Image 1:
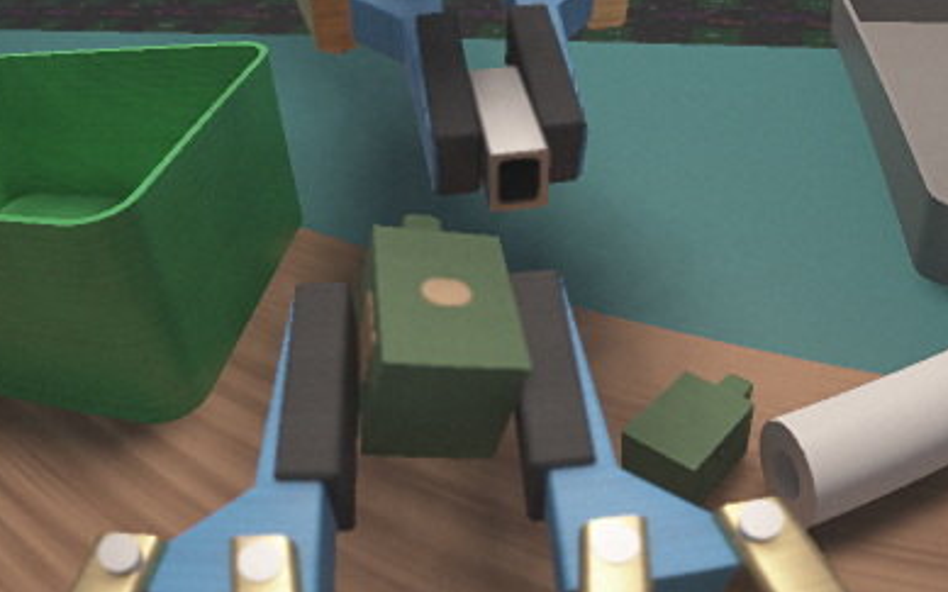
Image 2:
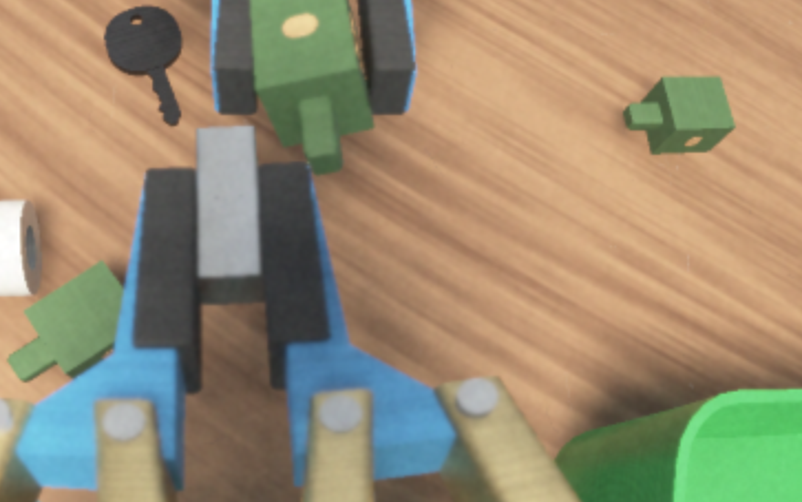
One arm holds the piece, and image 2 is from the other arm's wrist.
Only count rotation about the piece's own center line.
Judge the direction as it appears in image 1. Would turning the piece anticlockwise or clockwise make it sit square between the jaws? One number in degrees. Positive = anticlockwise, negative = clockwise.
15

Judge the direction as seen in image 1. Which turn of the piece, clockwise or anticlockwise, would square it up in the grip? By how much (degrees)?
15 deg anticlockwise

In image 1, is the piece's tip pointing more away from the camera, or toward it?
Away
